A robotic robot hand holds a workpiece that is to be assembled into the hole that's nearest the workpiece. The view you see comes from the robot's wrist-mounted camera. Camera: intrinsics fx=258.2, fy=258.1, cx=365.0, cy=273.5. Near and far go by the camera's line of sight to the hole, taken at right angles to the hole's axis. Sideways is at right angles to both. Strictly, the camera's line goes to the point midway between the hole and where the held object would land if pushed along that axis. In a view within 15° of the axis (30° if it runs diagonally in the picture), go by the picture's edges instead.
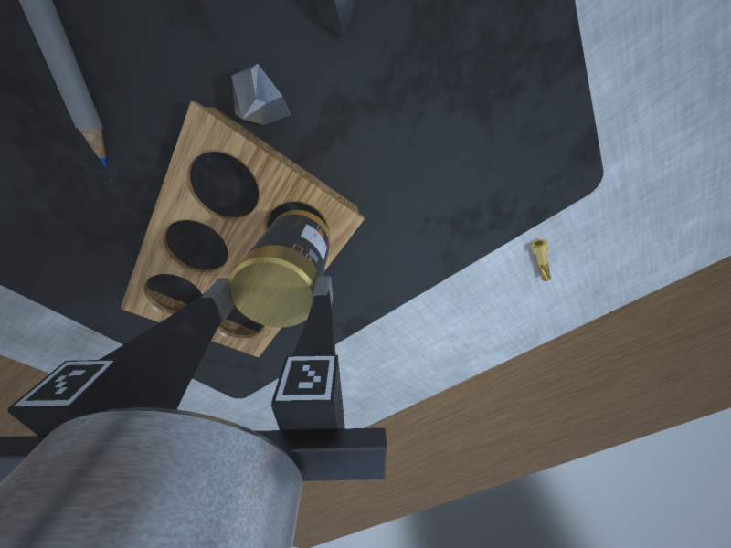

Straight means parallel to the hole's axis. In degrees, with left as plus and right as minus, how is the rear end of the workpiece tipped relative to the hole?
+4°
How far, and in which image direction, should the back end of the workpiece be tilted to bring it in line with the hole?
4° to the right
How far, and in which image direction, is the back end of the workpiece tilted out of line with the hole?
4° to the left
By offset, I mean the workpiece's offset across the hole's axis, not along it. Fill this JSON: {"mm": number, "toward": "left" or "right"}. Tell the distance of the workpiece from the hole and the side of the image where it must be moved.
{"mm": 5.0, "toward": "left"}
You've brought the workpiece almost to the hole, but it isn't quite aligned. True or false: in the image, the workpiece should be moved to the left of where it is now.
True
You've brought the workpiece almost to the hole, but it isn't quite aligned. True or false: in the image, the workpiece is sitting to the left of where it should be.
False
